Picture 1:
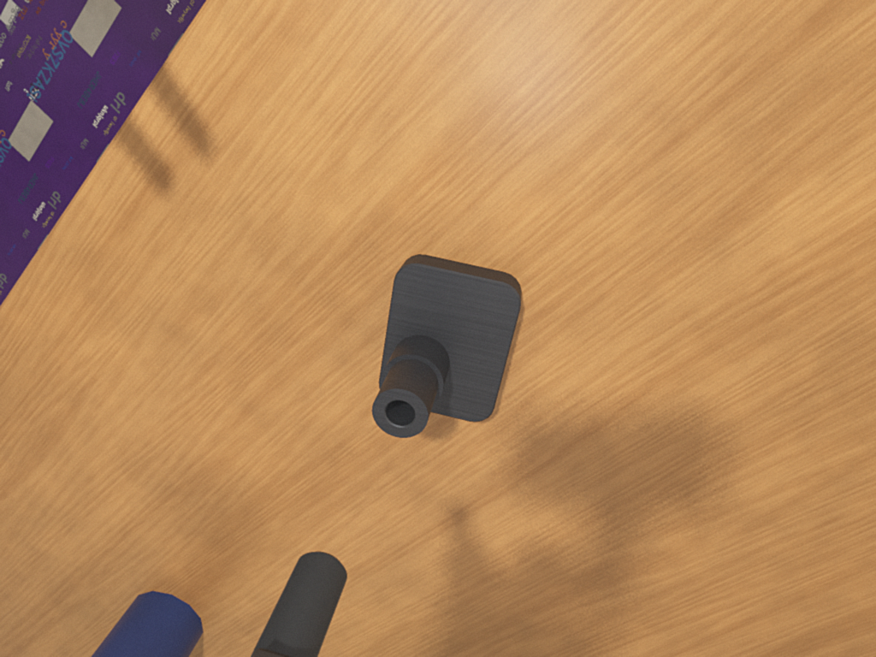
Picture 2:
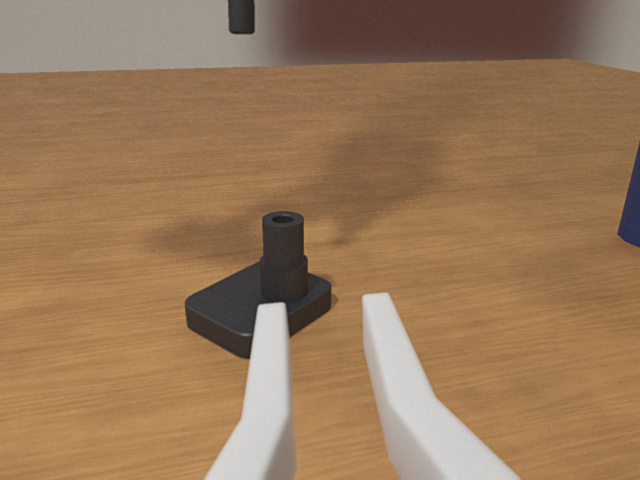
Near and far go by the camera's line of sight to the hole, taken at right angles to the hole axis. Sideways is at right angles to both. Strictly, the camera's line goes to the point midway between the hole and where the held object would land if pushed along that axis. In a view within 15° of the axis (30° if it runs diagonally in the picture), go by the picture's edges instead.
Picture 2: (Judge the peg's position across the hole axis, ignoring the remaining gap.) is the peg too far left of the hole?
yes
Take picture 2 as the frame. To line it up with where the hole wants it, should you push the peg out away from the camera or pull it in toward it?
Push out
